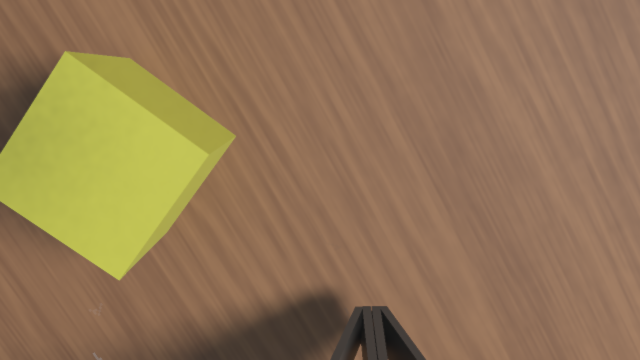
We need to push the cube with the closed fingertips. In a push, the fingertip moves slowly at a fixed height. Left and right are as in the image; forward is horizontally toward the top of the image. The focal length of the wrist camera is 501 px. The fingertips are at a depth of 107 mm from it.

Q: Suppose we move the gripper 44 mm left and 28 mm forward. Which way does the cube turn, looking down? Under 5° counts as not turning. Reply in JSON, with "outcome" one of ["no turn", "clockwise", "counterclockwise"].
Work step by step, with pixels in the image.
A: The push goes from [370, 324] to [156, 196].
In the image, it goes mostly left.
The center of mass is at [125, 158]. Projected to the push's height, it's at [133, 154].
The push's line passes below the center of mass.
Pushing left, below the center of mass, turns it clockwise.
Answer: {"outcome": "clockwise"}

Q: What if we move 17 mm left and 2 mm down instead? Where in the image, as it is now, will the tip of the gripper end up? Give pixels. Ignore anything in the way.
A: [292, 319]
